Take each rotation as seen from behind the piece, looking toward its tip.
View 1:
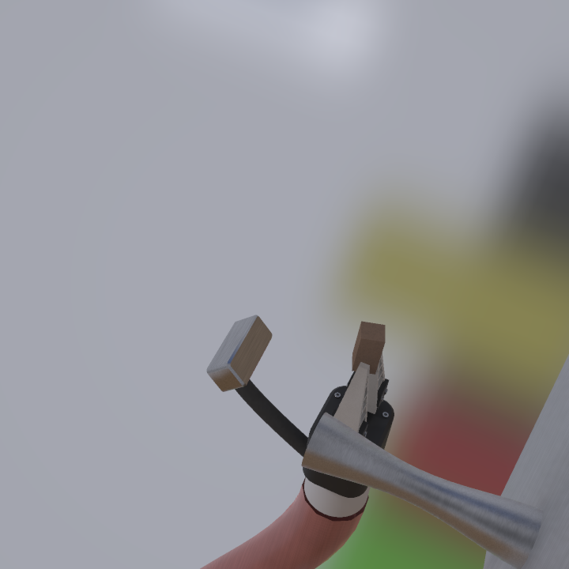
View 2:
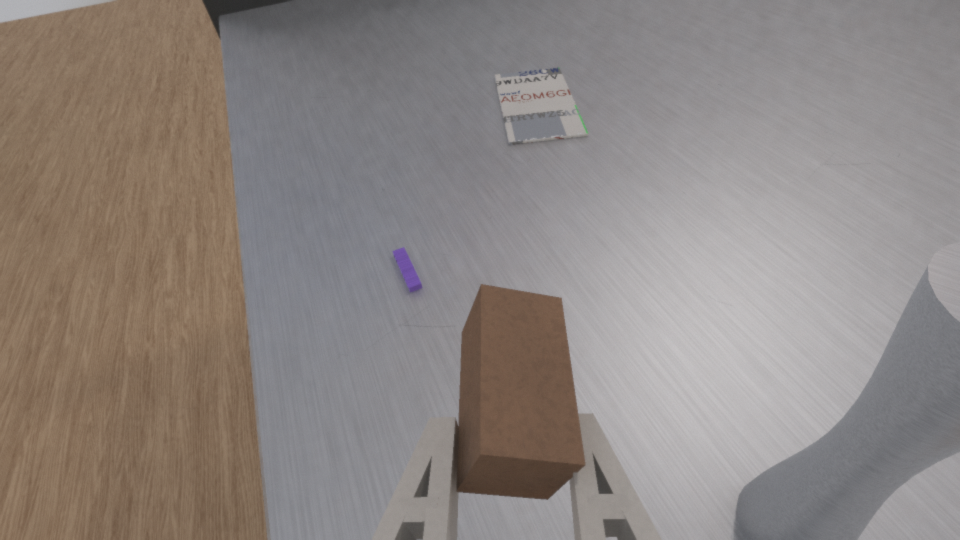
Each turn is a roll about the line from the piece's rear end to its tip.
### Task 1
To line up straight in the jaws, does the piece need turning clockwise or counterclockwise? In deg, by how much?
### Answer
counterclockwise, 20°
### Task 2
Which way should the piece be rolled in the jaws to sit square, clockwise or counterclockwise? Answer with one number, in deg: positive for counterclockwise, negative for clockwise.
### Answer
20
